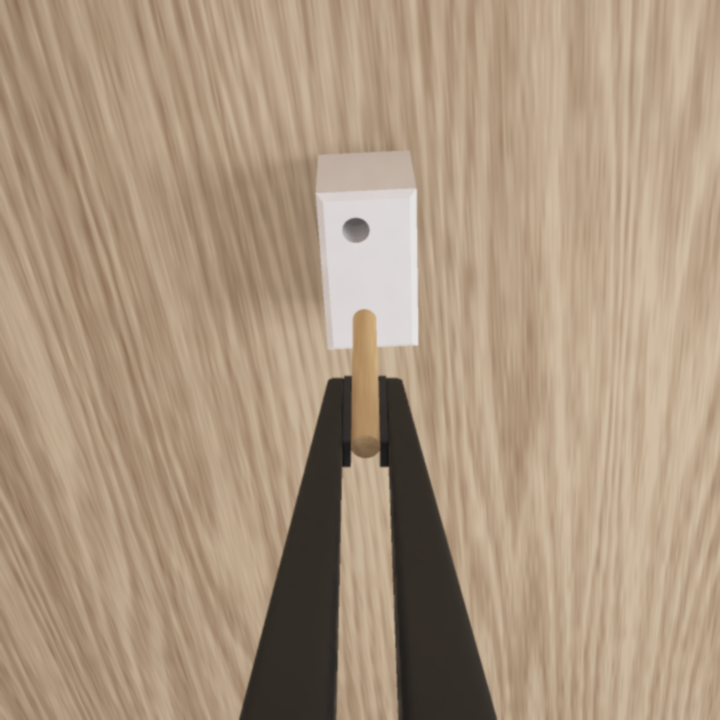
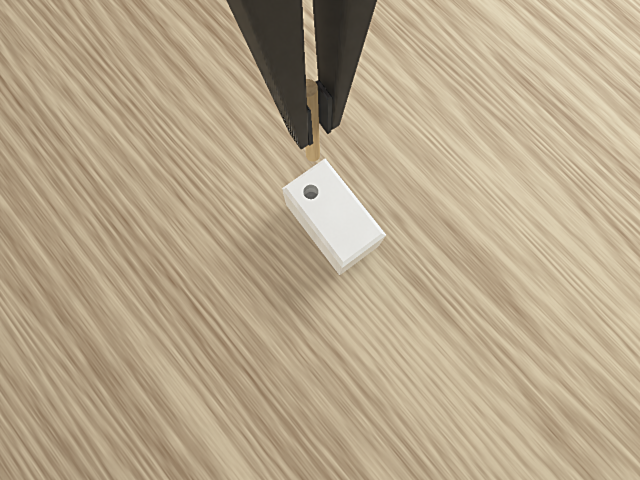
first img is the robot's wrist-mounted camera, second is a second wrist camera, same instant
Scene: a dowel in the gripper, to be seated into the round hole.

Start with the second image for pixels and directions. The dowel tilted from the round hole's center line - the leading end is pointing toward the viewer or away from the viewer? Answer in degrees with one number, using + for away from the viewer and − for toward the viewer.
0
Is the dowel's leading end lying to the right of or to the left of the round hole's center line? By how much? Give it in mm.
right, 1.6 mm
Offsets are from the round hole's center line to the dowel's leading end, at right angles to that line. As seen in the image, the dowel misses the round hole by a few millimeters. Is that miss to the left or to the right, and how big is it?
To the right, 1.6 mm
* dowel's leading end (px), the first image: (364, 319)
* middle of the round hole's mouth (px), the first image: (355, 230)
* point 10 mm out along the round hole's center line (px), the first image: (356, 249)
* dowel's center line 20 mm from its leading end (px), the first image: (365, 375)
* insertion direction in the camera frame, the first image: [-0.02, -0.55, 0.84]
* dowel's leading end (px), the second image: (313, 155)
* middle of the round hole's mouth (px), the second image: (310, 191)
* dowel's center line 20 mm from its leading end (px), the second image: (310, 127)
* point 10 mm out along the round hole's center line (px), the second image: (310, 183)
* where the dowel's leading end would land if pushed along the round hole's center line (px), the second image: (314, 192)
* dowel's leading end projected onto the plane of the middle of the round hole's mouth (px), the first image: (361, 234)
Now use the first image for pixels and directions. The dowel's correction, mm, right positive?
-1.2 mm
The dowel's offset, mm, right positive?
1.2 mm
